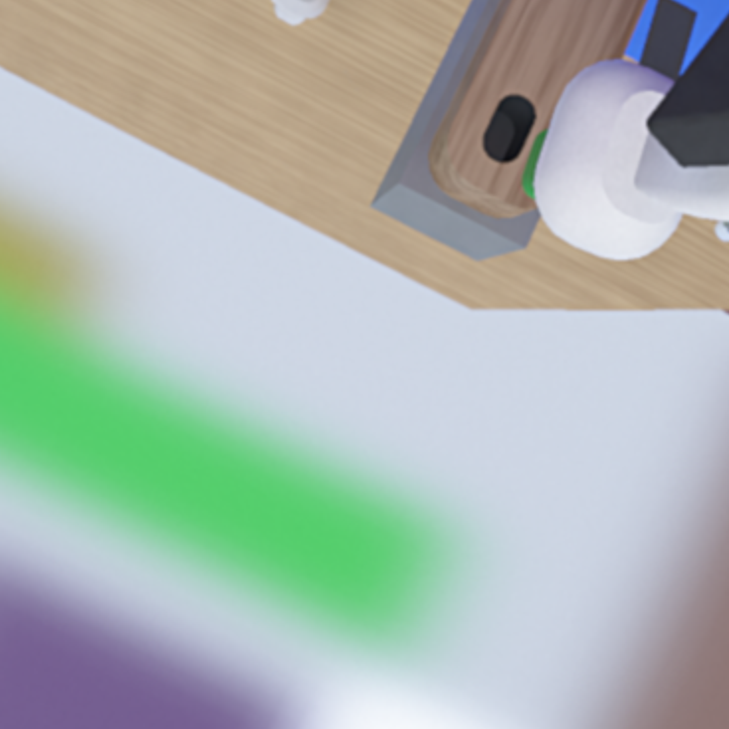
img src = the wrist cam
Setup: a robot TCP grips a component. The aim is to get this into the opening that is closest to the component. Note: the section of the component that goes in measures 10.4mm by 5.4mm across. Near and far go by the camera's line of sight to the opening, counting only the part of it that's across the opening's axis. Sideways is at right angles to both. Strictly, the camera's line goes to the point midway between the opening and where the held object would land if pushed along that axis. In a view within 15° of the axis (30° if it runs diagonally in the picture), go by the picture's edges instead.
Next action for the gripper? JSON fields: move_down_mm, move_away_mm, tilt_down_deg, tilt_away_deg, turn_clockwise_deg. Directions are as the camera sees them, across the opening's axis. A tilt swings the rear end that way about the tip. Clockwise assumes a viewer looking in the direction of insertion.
{"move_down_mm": -7.3, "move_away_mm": 4.5, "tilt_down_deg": -10, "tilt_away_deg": -5, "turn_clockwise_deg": 7}
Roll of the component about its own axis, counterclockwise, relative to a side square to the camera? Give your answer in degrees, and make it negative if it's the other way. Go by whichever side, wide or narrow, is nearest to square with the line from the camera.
-24.3
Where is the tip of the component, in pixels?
(543, 164)
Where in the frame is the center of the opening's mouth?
(509, 128)
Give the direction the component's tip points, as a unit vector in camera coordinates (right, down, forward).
[-0.30, 0.00, 0.95]
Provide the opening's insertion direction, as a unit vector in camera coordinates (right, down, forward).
[-0.14, 0.11, 0.98]
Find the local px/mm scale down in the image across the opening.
6.3
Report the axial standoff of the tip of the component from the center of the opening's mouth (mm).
19
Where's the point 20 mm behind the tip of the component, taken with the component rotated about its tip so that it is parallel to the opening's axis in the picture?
(588, 141)
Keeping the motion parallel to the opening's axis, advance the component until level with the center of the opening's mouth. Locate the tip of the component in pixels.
(509, 181)
